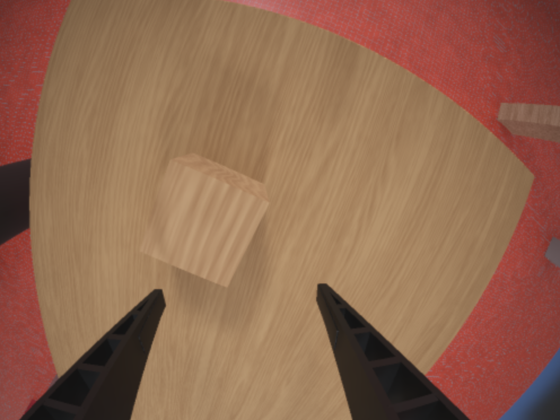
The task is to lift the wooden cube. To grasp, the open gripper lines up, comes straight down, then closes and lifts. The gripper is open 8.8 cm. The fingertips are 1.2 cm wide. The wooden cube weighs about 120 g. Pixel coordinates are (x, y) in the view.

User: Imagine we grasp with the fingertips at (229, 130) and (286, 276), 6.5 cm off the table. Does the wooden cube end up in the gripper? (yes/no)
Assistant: no
